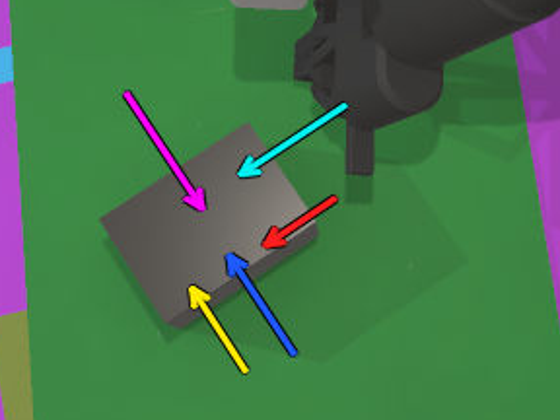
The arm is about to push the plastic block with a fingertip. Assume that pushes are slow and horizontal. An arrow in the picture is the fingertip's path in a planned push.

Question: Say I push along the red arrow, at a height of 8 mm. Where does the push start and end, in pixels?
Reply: From [334, 198] to [266, 244]

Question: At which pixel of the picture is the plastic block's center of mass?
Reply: [213, 227]

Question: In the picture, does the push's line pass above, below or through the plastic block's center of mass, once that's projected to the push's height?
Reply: Below it

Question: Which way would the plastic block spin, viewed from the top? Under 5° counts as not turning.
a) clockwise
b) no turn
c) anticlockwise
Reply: a
